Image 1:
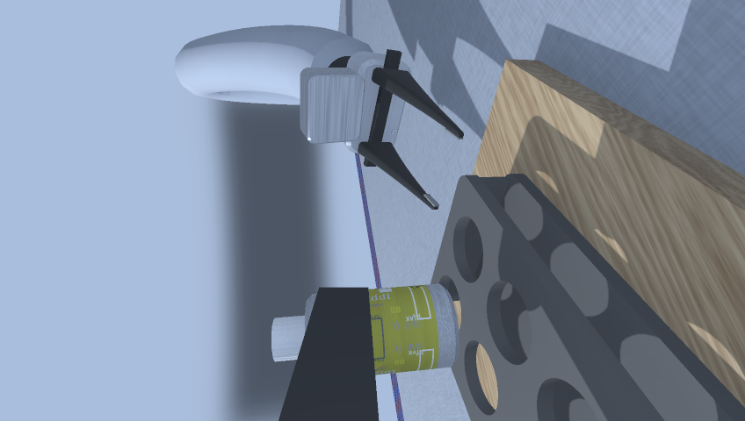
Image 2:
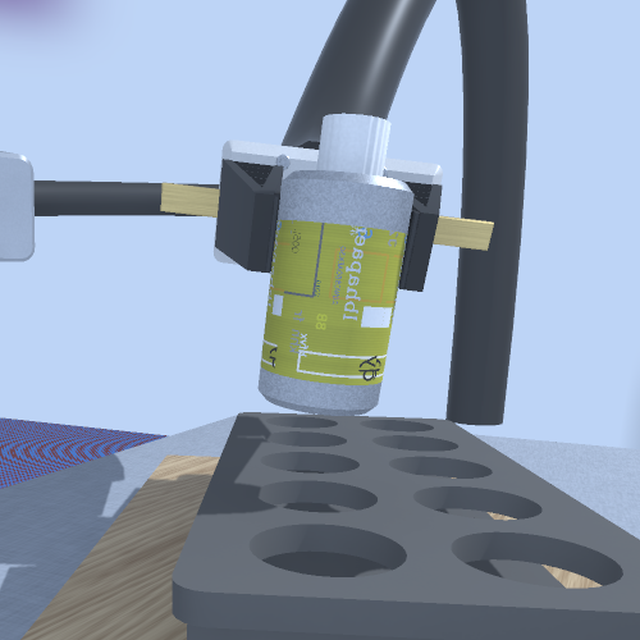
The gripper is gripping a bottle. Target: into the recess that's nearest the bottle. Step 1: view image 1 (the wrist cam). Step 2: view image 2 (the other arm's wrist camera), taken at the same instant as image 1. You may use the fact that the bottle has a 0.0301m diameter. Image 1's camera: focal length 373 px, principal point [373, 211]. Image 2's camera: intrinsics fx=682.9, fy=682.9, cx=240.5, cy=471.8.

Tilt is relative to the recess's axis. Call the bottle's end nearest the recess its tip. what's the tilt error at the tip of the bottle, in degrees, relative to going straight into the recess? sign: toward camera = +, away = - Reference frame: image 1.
+7°
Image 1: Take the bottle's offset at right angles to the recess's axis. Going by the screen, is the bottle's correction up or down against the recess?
The correction is down on the screen.
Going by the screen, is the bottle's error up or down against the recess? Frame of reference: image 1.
The error is up on the screen.
